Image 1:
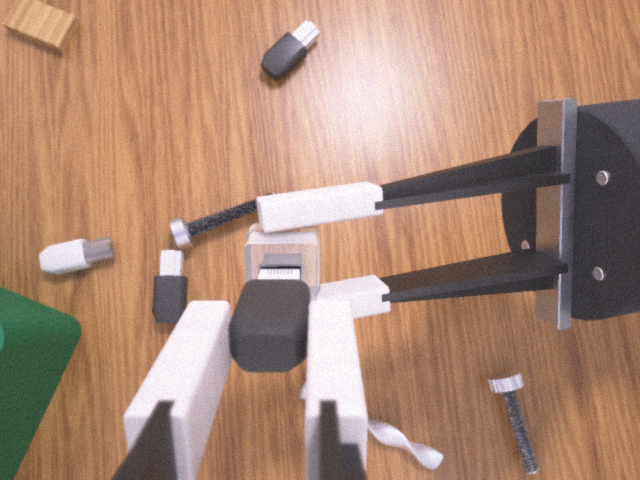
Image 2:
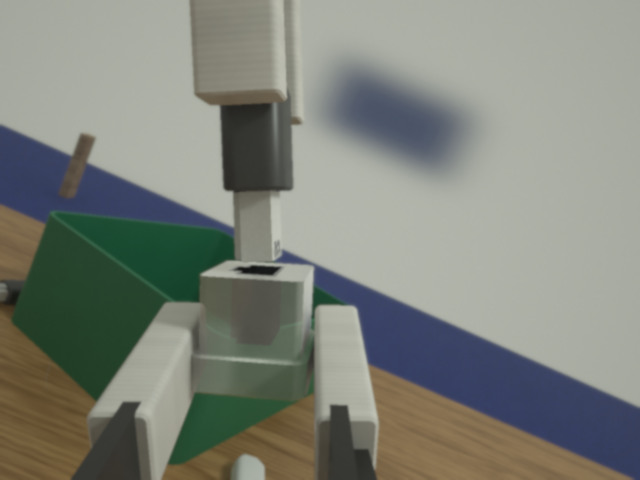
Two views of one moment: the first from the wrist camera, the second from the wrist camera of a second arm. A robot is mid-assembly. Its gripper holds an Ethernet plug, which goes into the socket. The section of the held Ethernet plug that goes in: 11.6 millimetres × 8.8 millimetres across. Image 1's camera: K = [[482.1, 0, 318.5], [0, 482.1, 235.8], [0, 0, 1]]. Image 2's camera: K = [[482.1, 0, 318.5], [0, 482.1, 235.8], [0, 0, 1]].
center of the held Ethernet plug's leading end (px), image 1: [280, 279]
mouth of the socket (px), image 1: [281, 277]
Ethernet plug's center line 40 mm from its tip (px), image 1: [267, 348]
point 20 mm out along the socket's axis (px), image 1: [276, 300]
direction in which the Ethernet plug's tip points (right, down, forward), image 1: [0.00, -0.30, 0.95]
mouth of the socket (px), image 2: [261, 270]
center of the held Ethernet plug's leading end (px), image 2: [262, 258]
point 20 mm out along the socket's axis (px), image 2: [264, 179]
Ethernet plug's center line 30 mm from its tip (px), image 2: [257, 121]
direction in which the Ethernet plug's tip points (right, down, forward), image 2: [0.03, 1.00, 0.07]
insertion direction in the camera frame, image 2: [-0.05, 0.99, 0.09]
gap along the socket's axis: 3 mm
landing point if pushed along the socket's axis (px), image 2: [262, 270]
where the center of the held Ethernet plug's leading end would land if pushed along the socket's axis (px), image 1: [281, 276]
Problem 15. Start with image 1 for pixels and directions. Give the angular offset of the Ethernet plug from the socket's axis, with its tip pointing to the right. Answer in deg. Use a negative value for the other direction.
0
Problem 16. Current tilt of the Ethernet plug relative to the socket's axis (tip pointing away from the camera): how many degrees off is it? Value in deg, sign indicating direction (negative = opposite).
-4
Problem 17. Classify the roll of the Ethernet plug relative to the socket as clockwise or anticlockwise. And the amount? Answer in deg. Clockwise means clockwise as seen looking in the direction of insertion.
0 degrees
